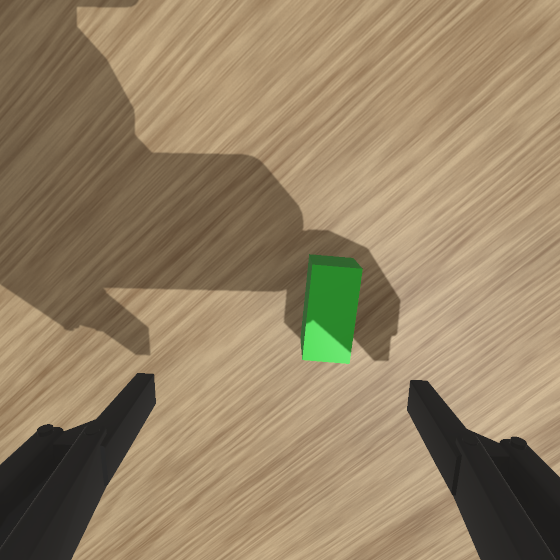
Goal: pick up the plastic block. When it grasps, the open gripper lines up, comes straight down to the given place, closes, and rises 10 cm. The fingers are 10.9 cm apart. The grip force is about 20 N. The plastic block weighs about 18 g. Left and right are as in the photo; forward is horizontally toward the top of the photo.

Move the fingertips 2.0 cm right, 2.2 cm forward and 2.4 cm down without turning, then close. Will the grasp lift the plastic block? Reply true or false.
true
